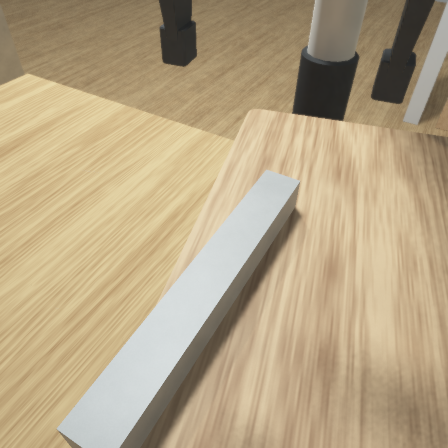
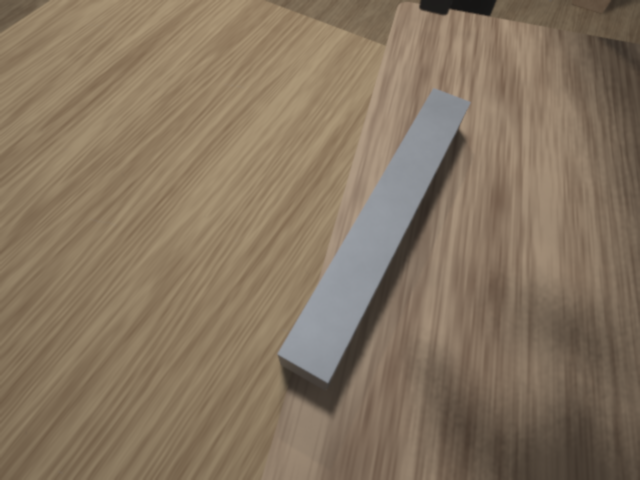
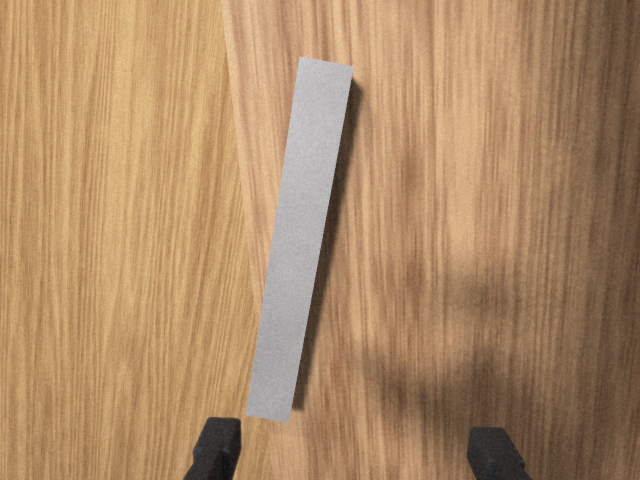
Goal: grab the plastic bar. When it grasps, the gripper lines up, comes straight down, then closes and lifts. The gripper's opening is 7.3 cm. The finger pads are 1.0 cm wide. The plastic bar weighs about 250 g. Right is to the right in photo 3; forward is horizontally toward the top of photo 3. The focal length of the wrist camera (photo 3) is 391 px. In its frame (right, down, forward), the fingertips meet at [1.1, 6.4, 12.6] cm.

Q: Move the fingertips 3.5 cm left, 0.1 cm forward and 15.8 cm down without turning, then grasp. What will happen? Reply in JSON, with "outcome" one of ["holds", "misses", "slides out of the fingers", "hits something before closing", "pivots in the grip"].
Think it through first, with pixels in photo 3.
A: Open fingertips: [242, 275] and [343, 278]
Their height above the table: 2.7 cm
Way in: clear.
The fingers overlap it by 0.4 cm from their tips.
Width at the pads: 3.5 cm
Once gripped, the pads press on it about 10° from head-on.
Weight: about 250 g
Center of mass: [295, 254], 1.4 cm horizontally from the middle of where it's gripped
The pads can hold that.
Answer: {"outcome": "holds"}

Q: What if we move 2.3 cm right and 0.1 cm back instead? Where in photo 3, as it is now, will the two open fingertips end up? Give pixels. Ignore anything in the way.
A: [313, 438] and [541, 447]
